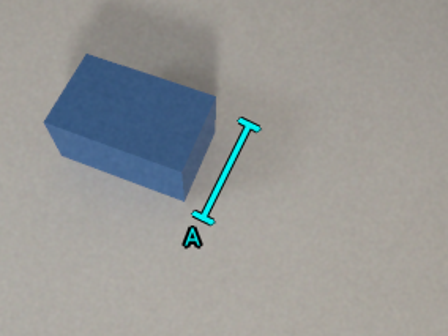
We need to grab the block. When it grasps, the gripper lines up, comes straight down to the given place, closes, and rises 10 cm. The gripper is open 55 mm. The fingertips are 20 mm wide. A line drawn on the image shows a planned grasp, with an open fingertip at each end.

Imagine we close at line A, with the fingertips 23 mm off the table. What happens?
The fingers miss it, and close on air.
